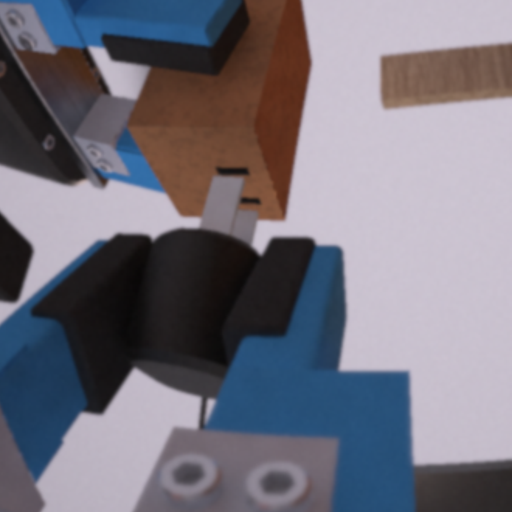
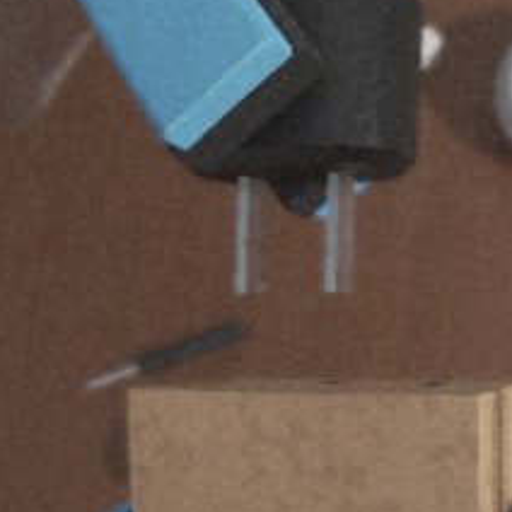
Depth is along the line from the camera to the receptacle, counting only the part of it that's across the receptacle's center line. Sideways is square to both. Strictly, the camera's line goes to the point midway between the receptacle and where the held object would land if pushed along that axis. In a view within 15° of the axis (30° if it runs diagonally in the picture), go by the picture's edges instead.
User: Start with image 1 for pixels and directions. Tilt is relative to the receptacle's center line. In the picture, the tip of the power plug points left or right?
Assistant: right
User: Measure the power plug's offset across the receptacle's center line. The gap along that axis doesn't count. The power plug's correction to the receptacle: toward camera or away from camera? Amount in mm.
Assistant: Away from camera, 14.9 mm.
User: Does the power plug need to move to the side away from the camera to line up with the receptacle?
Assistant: Yes
